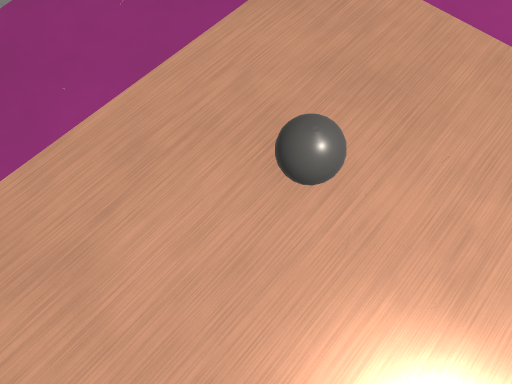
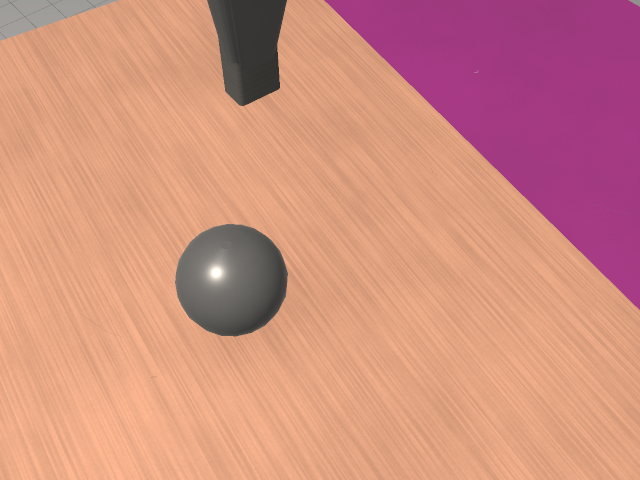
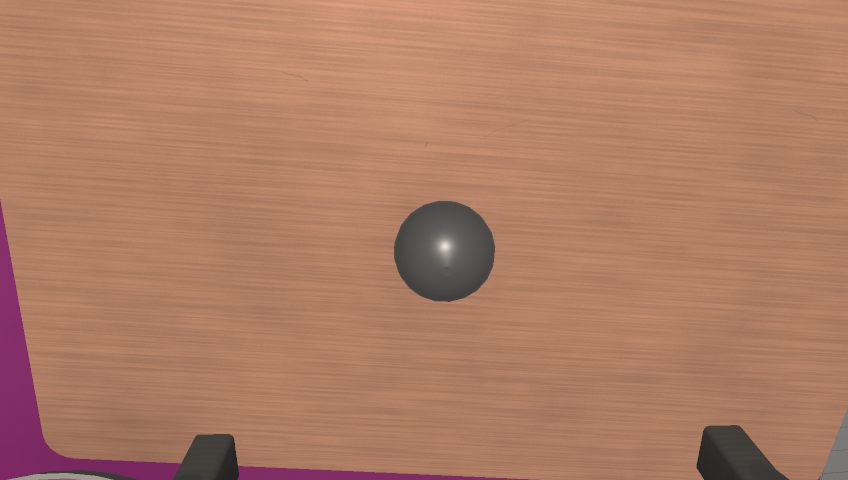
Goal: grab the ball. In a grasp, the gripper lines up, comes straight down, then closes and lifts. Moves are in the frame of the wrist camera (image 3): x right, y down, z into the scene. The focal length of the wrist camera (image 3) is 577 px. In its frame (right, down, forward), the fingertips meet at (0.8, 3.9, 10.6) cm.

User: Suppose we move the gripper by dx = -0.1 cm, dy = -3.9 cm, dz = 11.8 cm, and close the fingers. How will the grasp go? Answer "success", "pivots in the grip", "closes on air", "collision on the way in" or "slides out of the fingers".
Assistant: success
